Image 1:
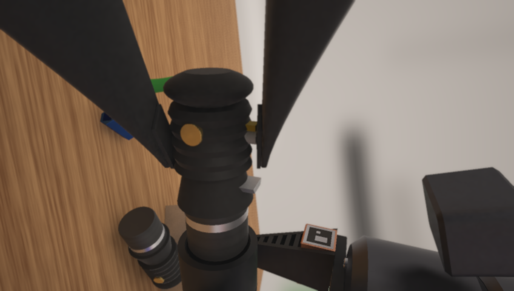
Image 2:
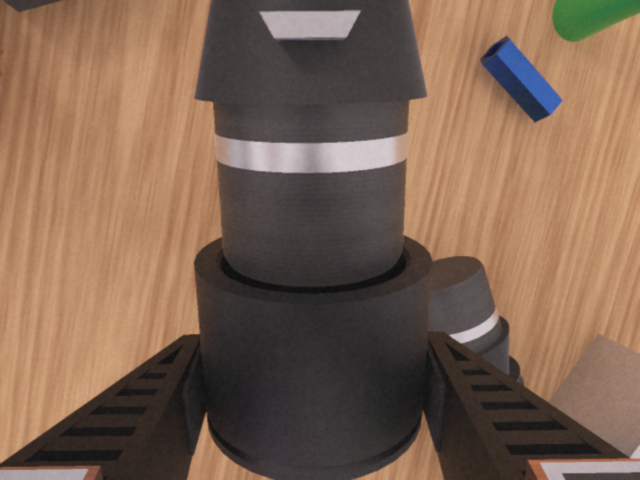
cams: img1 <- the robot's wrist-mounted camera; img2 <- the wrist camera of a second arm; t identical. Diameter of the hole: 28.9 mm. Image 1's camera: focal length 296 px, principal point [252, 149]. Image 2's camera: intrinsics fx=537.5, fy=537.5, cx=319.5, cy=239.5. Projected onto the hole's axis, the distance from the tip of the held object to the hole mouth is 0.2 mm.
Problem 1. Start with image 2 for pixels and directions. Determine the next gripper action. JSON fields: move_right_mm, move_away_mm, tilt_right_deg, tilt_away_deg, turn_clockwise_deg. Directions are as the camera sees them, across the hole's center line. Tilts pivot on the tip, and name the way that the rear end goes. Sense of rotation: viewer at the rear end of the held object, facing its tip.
{"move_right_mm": 0.0, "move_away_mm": 0.2, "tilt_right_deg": 0, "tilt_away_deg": 0, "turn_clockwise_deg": 0}

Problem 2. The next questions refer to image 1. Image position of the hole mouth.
[217, 240]

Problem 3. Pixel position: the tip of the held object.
[218, 240]

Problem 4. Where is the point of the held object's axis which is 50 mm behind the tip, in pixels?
[212, 139]

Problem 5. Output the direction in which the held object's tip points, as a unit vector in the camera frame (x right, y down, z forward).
[0.00, 0.92, 0.39]

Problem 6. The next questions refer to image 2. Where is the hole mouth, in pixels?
[313, 254]

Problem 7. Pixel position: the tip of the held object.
[313, 253]

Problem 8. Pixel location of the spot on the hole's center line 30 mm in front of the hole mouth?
[311, 50]

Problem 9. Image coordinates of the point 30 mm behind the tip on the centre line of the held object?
[310, 49]

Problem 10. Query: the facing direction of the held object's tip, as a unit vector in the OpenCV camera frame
[0.01, 0.95, 0.31]

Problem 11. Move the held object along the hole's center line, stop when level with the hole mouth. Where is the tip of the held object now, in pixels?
[313, 254]

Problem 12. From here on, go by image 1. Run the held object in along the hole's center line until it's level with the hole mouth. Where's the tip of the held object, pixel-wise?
[218, 241]

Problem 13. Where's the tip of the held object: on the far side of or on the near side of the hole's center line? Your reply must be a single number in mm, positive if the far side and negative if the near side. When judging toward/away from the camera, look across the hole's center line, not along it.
-0.1

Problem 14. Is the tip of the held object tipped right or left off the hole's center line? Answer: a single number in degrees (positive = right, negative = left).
0

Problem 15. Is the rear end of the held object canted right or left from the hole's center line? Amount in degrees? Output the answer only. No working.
0°
